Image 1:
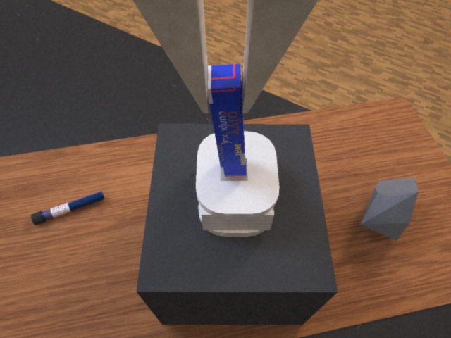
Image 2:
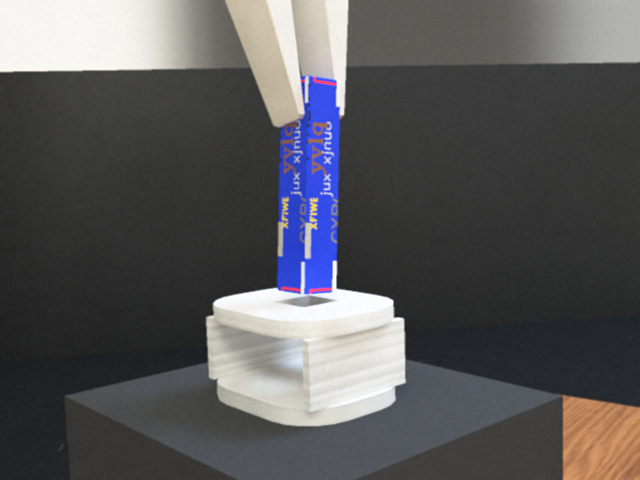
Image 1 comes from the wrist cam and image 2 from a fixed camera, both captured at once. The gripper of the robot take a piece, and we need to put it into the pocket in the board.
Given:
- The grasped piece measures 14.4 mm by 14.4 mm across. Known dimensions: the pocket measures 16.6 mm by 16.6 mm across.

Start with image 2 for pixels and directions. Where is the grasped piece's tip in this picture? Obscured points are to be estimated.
[306, 291]
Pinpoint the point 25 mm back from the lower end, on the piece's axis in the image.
[308, 219]
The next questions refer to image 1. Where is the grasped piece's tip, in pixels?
[233, 166]
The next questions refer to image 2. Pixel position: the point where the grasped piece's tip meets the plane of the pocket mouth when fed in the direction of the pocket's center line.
[306, 301]
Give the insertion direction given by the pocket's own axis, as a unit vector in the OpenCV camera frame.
[0.03, 0.99, 0.12]
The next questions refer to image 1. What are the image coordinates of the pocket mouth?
[233, 169]
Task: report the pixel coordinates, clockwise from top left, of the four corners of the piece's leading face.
[222, 156], [245, 155], [246, 176], [222, 177]
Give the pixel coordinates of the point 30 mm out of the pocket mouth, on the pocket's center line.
[235, 139]
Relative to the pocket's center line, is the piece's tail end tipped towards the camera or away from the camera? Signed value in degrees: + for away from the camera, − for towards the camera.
-1
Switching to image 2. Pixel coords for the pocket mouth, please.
[306, 301]
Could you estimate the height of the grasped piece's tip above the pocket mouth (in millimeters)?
3.3
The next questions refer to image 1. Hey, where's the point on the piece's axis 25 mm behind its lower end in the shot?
[231, 141]
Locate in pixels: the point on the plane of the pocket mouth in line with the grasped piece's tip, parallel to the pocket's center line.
[233, 169]
